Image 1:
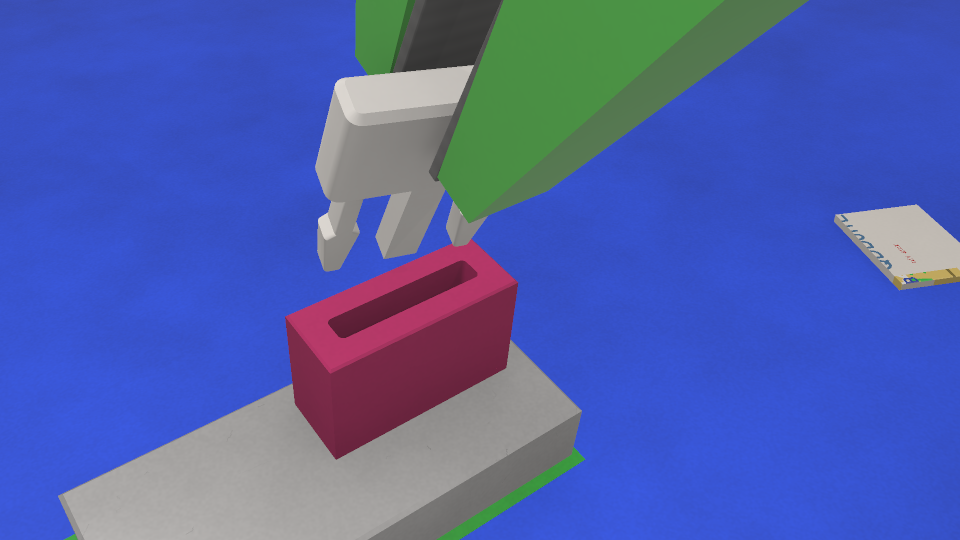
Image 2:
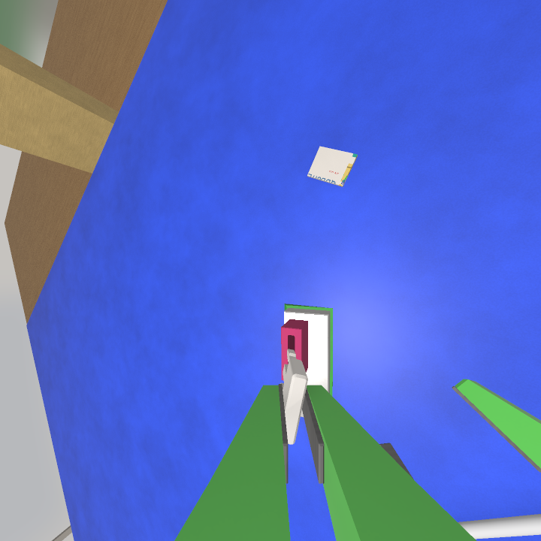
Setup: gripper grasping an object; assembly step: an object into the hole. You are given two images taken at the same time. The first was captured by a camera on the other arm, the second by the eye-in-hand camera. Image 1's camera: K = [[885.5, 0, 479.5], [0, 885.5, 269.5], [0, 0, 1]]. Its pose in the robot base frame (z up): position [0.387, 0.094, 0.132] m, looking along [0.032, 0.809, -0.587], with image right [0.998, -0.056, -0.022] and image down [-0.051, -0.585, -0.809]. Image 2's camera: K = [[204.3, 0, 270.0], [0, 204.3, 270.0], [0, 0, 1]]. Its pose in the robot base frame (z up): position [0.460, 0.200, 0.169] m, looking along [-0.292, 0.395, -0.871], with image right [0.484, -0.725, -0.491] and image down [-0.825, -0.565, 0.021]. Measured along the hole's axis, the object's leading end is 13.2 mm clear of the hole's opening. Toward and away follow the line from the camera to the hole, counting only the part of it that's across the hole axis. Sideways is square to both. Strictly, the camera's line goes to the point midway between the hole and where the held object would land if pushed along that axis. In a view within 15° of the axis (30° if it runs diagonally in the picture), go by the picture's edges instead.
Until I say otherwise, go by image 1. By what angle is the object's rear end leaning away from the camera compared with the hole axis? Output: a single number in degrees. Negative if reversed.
-17
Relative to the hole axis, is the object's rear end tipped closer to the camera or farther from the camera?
Closer
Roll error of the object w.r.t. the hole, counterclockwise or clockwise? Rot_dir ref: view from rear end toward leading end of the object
Clockwise
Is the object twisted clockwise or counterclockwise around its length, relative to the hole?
Clockwise
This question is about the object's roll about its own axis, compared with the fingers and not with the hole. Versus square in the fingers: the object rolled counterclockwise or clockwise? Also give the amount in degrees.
12° clockwise
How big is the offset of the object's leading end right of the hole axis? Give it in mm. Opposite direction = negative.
-1.8
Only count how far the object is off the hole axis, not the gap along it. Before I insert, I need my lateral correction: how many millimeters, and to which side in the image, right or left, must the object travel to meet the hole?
1.8 mm, right
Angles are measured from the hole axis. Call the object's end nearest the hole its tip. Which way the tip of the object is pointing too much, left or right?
It points too much to the left.
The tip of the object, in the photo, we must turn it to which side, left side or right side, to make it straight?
right
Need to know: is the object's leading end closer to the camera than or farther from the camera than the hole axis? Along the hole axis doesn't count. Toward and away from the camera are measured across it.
Closer
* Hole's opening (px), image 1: [405, 297]
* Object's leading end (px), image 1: [394, 246]
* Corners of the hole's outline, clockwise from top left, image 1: [325, 321], [463, 259], [480, 275], [341, 340]
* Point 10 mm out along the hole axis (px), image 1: [406, 253]
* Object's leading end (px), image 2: [286, 368]
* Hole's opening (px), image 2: [291, 355]
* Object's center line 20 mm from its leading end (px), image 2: [289, 386]
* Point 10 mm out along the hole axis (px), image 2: [287, 361]
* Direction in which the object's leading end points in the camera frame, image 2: [0.00, 0.00, 1.00]
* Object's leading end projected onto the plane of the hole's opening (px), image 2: [292, 359]
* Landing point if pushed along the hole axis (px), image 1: [394, 305]
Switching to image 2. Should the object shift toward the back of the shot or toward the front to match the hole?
Toward the front
